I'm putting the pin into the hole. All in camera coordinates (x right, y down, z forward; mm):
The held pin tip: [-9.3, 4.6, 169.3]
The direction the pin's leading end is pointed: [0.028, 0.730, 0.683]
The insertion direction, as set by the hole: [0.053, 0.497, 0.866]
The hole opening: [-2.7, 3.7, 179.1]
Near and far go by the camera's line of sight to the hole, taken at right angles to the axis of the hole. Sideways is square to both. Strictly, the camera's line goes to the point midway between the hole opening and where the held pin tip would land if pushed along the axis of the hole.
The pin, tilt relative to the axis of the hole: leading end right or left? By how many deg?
4° left

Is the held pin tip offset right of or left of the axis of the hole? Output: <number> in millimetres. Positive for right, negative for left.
-7.0

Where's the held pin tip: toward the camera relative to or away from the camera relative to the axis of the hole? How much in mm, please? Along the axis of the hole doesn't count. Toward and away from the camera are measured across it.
4.5 mm toward

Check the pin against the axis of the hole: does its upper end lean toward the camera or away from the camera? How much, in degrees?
17° away
